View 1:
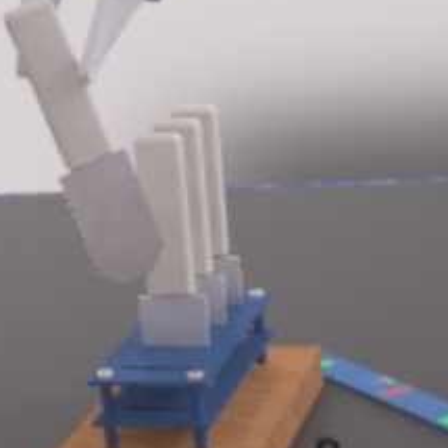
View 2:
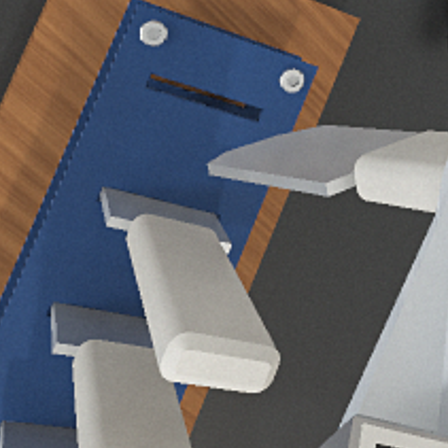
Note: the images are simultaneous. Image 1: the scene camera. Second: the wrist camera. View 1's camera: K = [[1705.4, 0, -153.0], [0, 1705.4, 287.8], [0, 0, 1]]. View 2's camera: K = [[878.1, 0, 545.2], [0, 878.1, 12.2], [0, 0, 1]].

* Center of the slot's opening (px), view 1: (157, 367)
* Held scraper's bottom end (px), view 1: (138, 276)
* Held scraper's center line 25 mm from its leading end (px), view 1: (115, 221)
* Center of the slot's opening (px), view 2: (206, 98)
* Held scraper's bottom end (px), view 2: (252, 146)
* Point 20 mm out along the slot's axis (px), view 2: (221, 115)
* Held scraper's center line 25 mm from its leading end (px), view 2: (313, 153)
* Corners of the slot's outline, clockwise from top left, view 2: (151, 74), (263, 109), (258, 122), (146, 87)
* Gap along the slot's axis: 37.1 mm
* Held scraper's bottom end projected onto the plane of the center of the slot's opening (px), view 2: (221, 111)
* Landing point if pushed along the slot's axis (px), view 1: (147, 366)
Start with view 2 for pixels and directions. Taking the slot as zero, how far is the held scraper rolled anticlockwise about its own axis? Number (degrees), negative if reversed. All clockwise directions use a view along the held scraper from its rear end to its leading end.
31.4
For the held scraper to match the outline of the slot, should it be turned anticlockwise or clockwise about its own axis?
Clockwise
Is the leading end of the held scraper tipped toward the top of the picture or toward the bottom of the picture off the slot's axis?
Down
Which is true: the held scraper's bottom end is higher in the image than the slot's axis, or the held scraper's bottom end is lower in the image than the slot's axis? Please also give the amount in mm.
Lower, 3.6 mm
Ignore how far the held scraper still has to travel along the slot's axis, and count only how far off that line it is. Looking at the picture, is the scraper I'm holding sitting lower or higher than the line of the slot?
lower
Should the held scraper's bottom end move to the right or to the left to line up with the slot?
Left
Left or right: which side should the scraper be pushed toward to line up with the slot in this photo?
left
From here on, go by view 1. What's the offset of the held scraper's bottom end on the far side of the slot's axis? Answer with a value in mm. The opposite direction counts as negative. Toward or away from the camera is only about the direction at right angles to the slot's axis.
3.2
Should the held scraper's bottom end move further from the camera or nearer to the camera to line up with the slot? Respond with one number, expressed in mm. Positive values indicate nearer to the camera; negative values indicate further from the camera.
3.2
